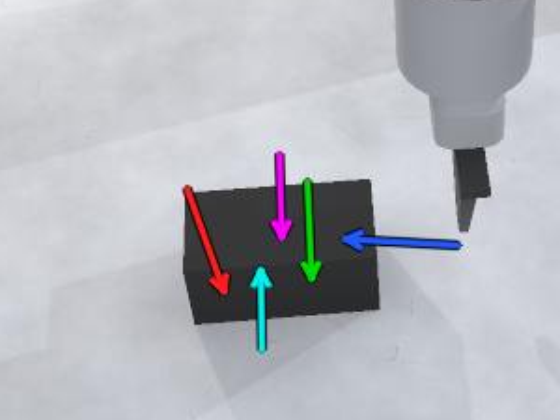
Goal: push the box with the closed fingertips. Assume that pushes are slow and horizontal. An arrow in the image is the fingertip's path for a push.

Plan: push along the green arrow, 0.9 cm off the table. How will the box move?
It slides, and turns clockwise by about 50° (seen from above).
